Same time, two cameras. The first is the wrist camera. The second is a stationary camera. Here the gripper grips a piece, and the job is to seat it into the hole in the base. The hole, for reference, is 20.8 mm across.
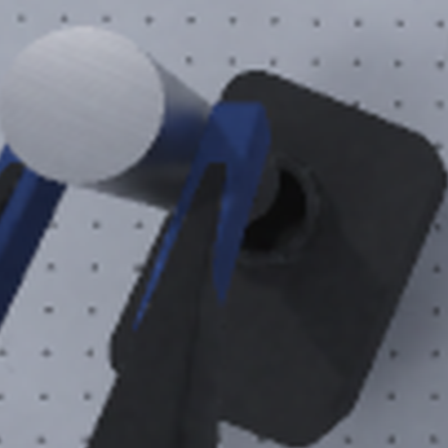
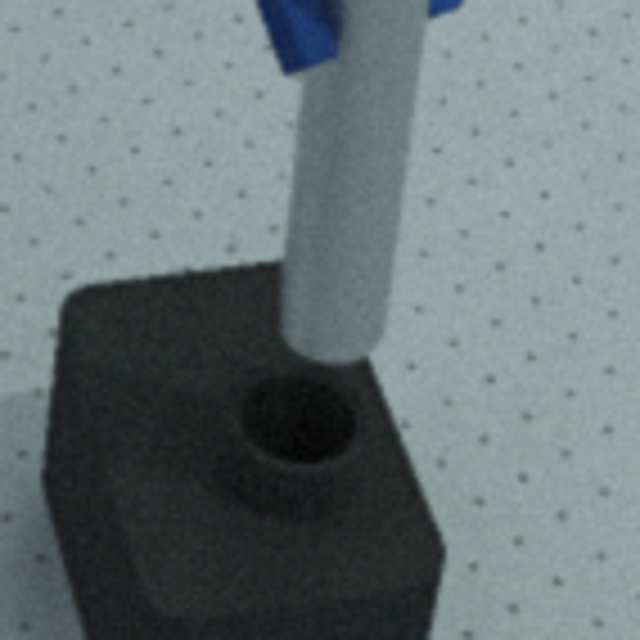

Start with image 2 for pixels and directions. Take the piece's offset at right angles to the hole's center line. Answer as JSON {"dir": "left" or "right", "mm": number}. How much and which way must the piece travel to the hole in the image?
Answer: {"dir": "left", "mm": 3}
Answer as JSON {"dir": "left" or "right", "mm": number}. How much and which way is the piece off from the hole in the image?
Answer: {"dir": "right", "mm": 3}
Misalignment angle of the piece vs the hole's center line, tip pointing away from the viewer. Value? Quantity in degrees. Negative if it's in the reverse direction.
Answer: +2.3
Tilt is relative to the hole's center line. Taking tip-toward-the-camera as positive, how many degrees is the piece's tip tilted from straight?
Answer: -2.3 degrees
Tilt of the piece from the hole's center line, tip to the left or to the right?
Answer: right
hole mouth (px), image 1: [259, 206]
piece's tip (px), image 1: [231, 180]
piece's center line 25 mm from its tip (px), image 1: [207, 167]
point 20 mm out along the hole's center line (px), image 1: [239, 200]
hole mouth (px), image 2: [299, 412]
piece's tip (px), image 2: [331, 320]
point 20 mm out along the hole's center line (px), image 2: [312, 332]
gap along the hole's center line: 26 mm
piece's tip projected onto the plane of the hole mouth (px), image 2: [314, 426]
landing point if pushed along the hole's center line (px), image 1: [257, 189]
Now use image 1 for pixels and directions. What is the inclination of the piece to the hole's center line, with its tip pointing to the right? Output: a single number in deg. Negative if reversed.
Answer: -2.9
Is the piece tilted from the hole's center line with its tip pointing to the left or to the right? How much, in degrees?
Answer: 2.9° left
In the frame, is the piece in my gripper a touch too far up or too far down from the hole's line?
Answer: up
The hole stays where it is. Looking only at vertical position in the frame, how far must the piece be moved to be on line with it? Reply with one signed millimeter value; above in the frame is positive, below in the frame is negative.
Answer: -4 mm
